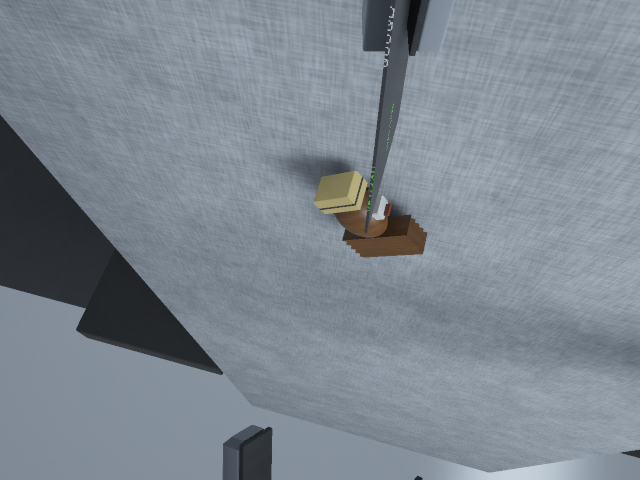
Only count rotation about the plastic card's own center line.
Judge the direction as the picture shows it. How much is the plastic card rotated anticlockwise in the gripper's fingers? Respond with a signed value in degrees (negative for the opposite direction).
-15
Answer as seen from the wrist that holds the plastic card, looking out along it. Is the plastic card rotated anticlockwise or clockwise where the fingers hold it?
clockwise
